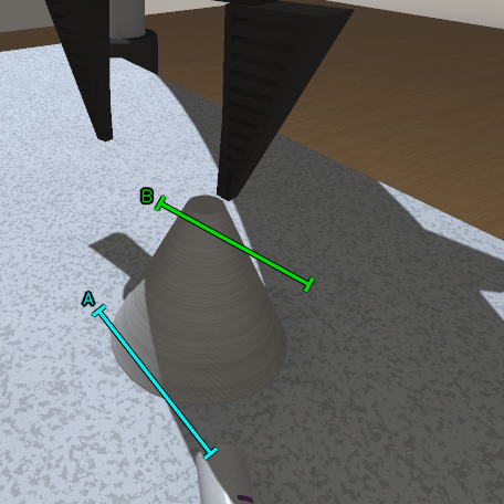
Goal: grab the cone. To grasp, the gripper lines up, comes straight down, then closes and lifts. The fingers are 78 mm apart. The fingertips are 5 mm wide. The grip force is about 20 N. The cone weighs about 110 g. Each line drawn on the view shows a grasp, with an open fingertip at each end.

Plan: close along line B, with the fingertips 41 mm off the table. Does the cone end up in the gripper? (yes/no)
no
